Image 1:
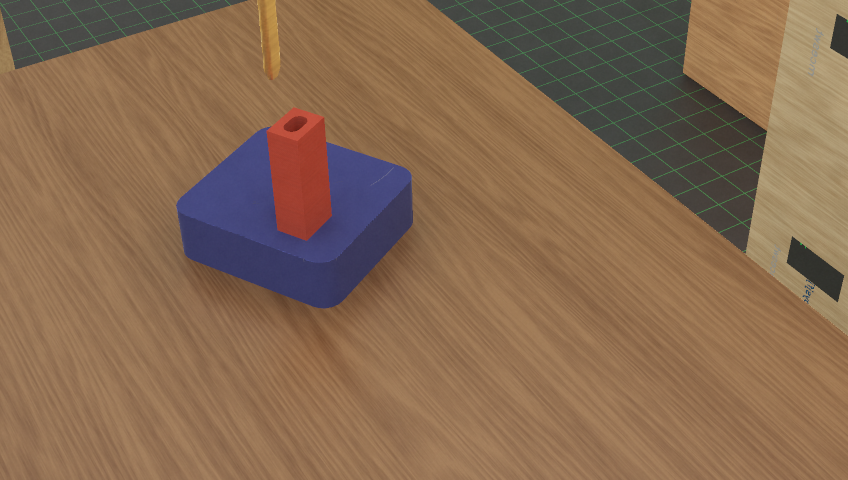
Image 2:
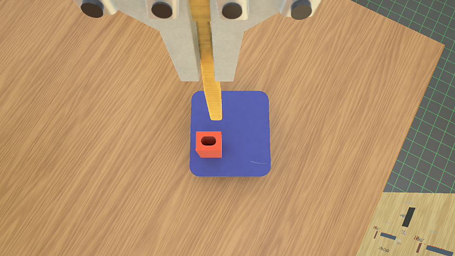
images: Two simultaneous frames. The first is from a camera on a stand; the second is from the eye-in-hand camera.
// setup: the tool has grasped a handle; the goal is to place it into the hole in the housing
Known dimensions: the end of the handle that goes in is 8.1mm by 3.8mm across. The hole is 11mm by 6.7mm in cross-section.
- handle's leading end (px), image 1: [273, 76]
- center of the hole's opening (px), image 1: [295, 123]
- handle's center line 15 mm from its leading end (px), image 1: [270, 42]
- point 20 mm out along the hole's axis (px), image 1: [291, 79]
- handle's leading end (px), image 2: [216, 118]
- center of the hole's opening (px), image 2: [208, 140]
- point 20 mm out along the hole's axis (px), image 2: [206, 135]
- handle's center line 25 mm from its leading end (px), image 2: [215, 109]
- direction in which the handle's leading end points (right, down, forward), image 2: [-0.01, 0.19, 0.98]
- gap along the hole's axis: 13.7 mm
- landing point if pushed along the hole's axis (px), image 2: [216, 123]
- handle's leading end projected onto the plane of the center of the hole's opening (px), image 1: [276, 107]
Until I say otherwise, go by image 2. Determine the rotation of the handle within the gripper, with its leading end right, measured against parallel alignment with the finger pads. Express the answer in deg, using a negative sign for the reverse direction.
0
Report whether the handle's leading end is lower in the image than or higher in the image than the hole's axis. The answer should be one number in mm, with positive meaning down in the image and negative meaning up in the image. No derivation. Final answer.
-12.9
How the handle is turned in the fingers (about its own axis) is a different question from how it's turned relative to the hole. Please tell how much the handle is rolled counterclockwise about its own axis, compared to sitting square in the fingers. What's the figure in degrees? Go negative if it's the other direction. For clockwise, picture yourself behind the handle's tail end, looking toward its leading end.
0
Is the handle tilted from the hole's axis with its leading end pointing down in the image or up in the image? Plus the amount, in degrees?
up, 1°
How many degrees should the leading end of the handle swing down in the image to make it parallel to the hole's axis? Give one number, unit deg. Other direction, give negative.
1
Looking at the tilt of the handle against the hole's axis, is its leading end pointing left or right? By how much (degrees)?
0°
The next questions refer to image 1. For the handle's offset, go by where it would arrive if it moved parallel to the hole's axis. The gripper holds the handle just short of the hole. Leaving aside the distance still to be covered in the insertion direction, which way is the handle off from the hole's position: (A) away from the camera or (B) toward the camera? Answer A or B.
A
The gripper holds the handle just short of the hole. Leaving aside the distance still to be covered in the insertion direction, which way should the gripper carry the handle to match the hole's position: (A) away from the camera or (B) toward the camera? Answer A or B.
B
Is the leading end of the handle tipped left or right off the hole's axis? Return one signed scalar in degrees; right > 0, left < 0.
-1
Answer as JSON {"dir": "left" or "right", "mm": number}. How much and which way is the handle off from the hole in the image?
{"dir": "left", "mm": 6.6}
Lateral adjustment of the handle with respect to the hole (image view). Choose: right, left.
Right
